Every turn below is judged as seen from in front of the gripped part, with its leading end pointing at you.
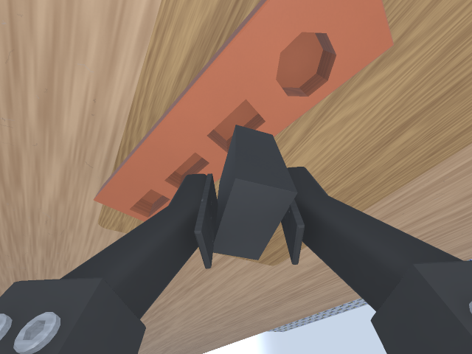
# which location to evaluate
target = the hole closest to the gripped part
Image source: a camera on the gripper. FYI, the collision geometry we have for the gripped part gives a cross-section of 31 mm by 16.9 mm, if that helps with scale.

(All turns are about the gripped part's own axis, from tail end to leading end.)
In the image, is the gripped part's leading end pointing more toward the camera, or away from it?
Away
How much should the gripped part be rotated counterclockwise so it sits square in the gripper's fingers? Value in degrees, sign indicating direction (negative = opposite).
-20.4
